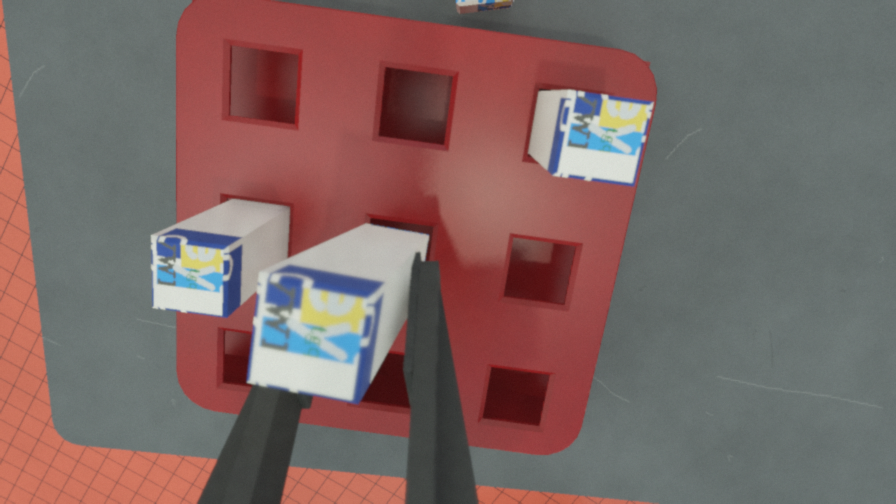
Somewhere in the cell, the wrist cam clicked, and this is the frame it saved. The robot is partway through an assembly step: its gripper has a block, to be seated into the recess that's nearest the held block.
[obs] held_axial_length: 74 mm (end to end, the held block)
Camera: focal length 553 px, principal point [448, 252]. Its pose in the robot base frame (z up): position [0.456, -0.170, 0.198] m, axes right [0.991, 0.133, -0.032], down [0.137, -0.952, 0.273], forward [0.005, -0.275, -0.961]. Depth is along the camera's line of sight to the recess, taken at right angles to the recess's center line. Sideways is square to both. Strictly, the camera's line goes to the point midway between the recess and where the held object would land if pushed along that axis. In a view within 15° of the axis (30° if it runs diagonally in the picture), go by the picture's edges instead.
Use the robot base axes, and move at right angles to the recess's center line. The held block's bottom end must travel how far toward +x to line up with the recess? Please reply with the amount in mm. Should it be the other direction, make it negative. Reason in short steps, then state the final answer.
Move to the right ≈ 0.5 mm, along [0.96, -0.28, 0.00]
Move away from the viewer ≈ 1.9 mm, along [-0.28, -0.96, 0.00]
x: 0.5 × 0.96 + 1.9 × -0.28 = -0.1 mm
Answer: -0.1
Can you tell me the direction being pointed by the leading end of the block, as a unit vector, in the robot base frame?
[0.06, -0.12, -0.99]
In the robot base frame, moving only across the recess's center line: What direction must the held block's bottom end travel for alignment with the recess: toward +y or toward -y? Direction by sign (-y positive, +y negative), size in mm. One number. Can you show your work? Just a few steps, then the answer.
Move to the right ≈ 0.5 mm, along [0.96, -0.28, 0.00]
Move away from the viewer ≈ 1.9 mm, along [-0.28, -0.96, 0.00]
y: 0.5 × -0.28 + 1.9 × -0.96 = -2.0 mm
Answer: 2.0
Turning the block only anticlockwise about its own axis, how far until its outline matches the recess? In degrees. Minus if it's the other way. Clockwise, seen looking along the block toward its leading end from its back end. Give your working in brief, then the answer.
Across its leading end, its midline runs from [365, 254] to [421, 265]
Matched to the recess, that would run from [365, 255] to [421, 264]
So it's rolled about 2° clockwise
Answer: 2
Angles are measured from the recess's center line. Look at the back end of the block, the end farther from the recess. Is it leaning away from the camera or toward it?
Toward it
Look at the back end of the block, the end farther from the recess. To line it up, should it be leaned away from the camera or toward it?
Away
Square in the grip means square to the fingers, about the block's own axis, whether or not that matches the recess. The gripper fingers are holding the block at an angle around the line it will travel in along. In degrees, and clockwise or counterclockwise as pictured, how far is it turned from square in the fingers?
12 degrees, clockwise
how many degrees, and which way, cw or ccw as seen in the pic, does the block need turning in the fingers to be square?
12° ccw
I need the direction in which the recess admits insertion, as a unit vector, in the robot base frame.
[0.00, 0.00, -1.00]
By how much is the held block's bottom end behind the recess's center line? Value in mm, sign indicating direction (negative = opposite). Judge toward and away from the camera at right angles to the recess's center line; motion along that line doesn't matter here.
-1.9
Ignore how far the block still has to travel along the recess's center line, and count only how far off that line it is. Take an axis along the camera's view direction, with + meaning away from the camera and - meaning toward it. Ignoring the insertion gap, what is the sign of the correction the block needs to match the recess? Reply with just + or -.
+
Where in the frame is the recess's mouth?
[398, 253]
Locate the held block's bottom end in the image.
[393, 259]
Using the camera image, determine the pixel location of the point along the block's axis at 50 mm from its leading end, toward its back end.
[348, 302]
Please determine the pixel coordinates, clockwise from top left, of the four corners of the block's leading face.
[369, 226], [425, 237], [416, 292], [361, 282]
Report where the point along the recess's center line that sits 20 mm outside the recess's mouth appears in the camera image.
[389, 273]
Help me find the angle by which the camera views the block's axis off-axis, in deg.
14 degrees
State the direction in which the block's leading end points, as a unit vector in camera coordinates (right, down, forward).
[0.08, -0.15, 0.99]
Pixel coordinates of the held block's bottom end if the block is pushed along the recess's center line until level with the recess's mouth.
[398, 247]
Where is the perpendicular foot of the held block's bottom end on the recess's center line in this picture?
[392, 266]
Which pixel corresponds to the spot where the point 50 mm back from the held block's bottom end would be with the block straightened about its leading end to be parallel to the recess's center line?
[361, 332]
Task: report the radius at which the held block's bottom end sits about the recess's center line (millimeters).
2.0 mm
